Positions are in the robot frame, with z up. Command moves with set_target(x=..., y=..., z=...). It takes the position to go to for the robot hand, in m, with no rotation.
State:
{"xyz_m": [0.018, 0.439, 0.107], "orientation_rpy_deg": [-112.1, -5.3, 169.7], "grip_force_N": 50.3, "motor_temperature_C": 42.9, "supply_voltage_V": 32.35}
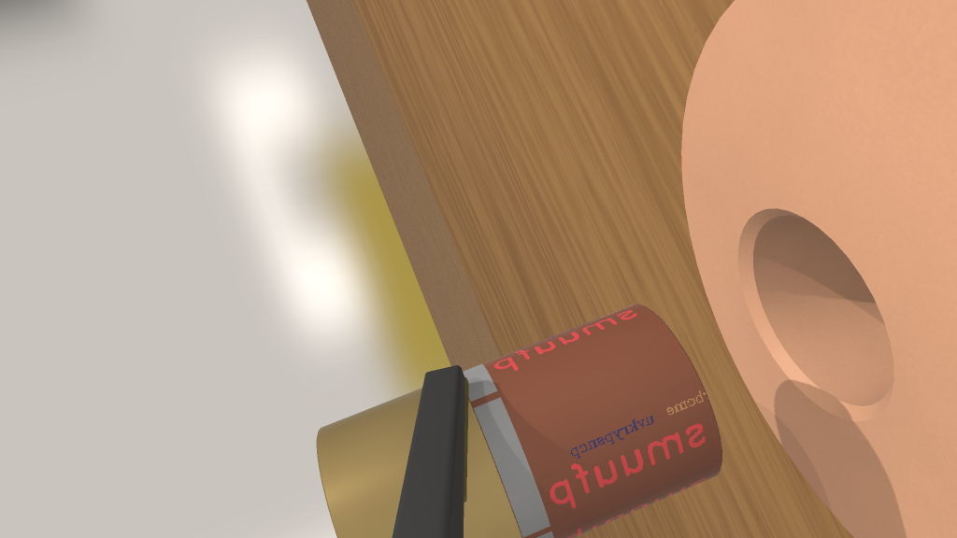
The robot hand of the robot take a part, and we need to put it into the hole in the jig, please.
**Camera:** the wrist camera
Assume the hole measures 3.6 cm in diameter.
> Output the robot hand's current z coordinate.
0.107
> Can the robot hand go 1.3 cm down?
set_target(x=0.018, y=0.439, z=0.094)
